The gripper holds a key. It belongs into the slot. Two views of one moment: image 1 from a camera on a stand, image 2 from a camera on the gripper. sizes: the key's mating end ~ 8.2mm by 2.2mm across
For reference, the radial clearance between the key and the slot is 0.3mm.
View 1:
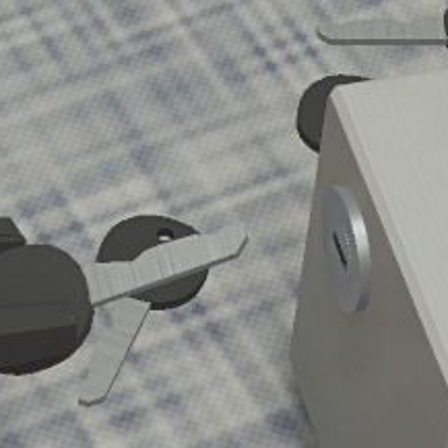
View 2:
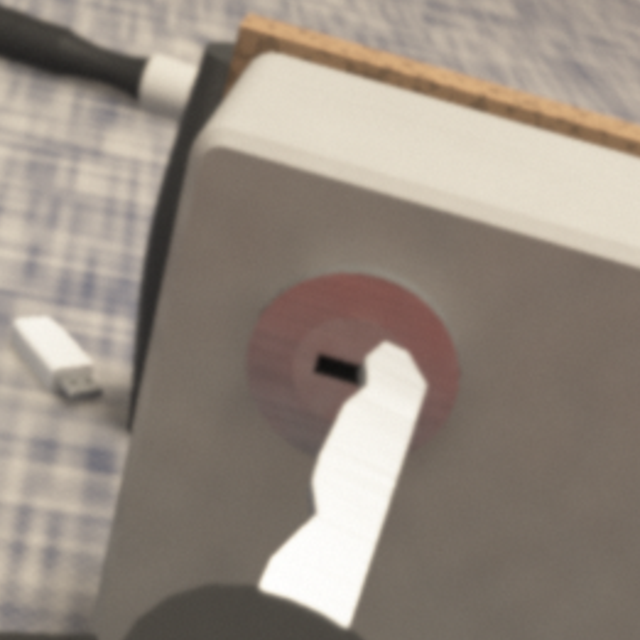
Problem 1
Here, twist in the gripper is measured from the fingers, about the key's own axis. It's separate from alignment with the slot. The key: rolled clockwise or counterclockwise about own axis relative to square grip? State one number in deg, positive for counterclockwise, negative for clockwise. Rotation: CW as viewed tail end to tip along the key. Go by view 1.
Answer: -17
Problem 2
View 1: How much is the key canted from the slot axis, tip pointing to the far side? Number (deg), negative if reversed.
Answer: -18
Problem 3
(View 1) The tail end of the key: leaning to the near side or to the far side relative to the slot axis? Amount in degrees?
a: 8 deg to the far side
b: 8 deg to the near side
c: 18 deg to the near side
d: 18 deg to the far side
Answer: d
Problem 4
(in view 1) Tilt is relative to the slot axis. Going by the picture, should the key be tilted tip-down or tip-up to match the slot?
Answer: tip-down
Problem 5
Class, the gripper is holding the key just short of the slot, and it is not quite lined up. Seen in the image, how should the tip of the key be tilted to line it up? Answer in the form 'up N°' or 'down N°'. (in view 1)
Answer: down 9°
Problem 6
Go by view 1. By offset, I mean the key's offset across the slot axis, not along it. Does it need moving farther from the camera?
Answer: Yes.
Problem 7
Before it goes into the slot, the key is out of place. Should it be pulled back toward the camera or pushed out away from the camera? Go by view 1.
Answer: Pushed out
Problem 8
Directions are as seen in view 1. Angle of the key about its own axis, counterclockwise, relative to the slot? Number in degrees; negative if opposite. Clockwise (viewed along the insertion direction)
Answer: -10
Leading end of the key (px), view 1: (246, 232)
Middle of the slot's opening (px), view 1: (339, 250)
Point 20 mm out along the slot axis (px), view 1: (243, 267)
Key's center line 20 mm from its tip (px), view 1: (149, 266)
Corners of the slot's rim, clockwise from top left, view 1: (334, 229), (347, 262), (345, 271), (332, 238)
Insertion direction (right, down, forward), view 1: [0.98, -0.18, 0.12]
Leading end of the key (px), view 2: (392, 353)
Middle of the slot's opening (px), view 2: (351, 373)
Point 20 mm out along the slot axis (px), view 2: (328, 456)
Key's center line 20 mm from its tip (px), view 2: (339, 502)
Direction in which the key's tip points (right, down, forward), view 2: [0.30, -0.74, 0.61]
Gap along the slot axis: 22 mm
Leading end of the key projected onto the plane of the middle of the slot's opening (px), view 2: (410, 271)
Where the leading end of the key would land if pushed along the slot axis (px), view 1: (352, 214)
